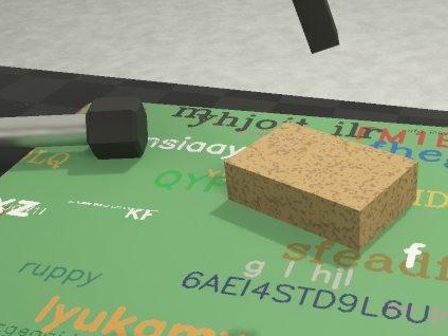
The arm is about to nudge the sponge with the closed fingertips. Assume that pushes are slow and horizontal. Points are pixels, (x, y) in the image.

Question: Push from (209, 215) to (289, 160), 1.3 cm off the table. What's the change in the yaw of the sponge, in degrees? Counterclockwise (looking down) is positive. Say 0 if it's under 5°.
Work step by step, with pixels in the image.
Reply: In the image, it goes mostly right.
The center of mass is at (320, 180).
The push's line passes above the center of mass.
Pushing right, above the center of mass, turns it clockwise.
Answer: -41
